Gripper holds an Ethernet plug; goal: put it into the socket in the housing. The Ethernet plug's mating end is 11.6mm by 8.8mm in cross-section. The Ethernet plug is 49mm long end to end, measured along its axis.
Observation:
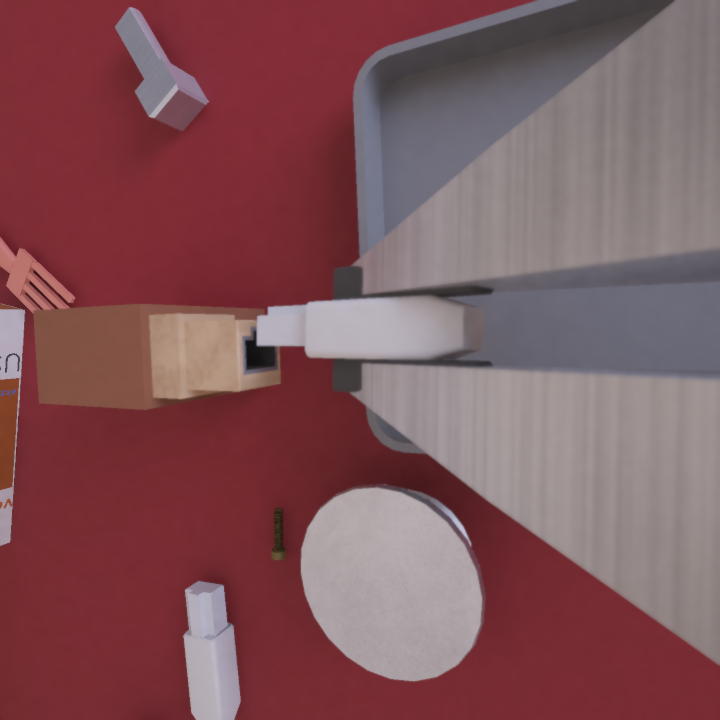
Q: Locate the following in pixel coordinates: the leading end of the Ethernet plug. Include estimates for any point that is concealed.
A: (274, 331)
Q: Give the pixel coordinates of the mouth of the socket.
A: (260, 353)
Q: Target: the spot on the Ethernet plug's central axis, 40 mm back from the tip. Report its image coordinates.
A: (428, 329)
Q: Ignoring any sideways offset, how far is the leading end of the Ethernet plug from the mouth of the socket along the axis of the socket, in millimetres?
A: 5.7 mm
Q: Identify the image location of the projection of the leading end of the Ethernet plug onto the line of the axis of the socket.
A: (280, 353)
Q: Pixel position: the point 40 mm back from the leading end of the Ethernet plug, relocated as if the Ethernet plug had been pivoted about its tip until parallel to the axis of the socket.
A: (441, 327)
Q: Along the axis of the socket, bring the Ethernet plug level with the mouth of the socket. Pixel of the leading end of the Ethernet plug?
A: (254, 331)
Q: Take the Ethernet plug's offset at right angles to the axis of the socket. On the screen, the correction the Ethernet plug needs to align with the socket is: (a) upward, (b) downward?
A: (b) downward
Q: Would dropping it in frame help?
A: Yes
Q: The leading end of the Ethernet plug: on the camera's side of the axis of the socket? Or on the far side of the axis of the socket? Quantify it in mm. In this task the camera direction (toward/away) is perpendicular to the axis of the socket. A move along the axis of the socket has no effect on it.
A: camera's side, 2.3 mm
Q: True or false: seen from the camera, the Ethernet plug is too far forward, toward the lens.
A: True
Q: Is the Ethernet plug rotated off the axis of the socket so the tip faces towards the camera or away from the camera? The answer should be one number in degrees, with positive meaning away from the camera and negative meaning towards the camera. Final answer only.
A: 9
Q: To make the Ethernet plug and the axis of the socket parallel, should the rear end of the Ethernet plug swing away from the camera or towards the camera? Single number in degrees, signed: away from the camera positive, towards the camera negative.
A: 9
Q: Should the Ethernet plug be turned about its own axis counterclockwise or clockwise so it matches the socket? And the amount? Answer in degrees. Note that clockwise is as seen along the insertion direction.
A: counterclockwise, 3 degrees
